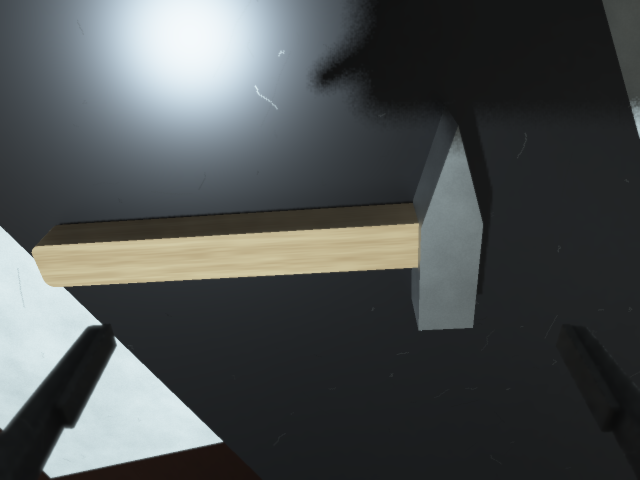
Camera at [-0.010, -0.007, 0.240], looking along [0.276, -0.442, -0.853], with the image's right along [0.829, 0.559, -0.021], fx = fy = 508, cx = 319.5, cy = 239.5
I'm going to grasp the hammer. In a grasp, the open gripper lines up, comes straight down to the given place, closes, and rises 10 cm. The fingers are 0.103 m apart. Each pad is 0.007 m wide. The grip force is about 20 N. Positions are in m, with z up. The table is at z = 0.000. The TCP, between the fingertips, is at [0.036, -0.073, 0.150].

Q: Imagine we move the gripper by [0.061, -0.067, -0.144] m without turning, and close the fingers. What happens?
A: A finger hits the hammer on the way in.

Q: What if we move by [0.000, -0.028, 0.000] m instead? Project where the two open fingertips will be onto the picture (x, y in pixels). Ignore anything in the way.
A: [73, 401] and [472, 403]

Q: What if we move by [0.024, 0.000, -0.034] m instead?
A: [230, 293] and [572, 292]

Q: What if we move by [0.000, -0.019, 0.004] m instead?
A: [78, 394] and [504, 396]

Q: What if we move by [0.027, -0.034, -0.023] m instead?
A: [181, 388] and [507, 389]
